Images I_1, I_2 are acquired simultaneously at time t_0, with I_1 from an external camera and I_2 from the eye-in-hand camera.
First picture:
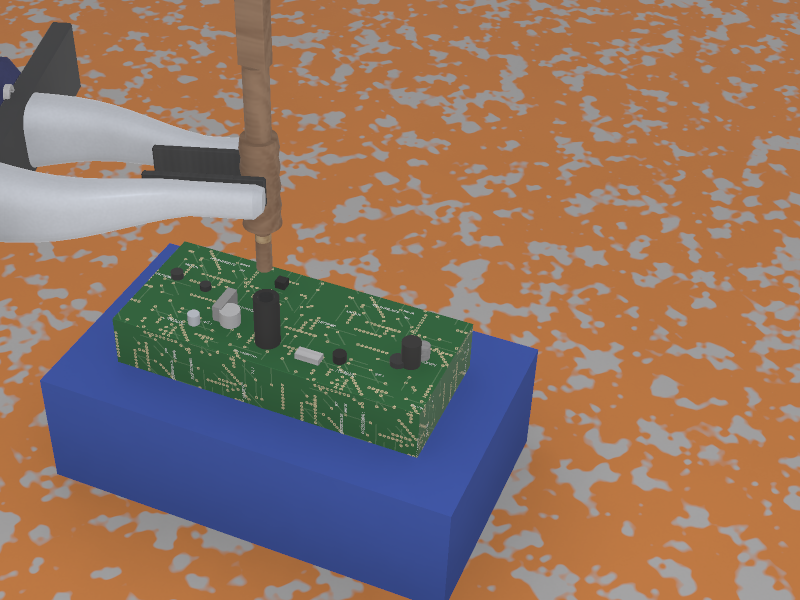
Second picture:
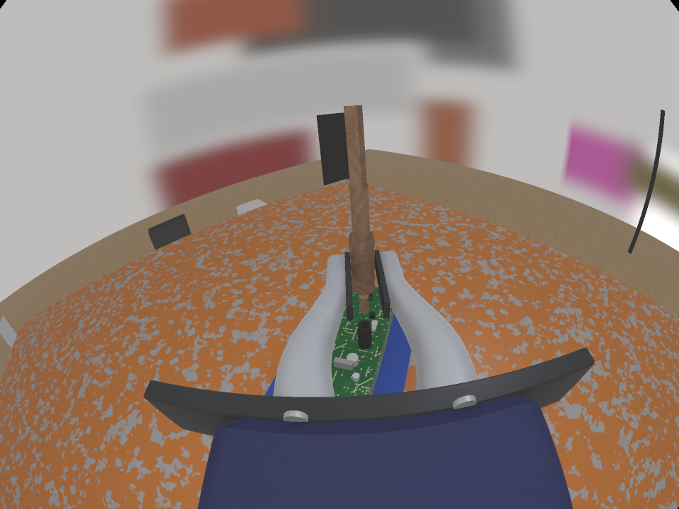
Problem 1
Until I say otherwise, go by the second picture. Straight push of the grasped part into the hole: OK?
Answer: Yes. It's lined up and straight, so push it straight in.

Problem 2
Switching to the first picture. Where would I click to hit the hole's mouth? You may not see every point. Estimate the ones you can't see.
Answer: [266, 297]

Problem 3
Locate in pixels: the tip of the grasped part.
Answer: [264, 268]

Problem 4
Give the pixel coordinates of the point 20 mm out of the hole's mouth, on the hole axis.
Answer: [263, 237]

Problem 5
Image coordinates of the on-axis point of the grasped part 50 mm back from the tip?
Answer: [257, 103]

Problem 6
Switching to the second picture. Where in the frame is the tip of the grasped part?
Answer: [364, 311]

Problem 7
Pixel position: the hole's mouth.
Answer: [364, 325]

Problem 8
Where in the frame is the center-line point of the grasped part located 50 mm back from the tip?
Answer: [360, 212]

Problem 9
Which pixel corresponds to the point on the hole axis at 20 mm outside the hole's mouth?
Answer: [363, 295]

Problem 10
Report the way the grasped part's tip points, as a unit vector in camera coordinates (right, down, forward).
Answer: [0.09, 0.83, 0.55]

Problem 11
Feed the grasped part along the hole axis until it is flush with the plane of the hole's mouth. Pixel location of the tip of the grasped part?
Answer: [364, 325]

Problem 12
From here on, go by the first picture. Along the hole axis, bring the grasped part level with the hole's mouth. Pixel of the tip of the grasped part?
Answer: [265, 297]

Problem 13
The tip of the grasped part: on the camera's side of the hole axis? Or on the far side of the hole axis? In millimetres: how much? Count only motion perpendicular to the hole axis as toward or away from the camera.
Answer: 0.0 mm
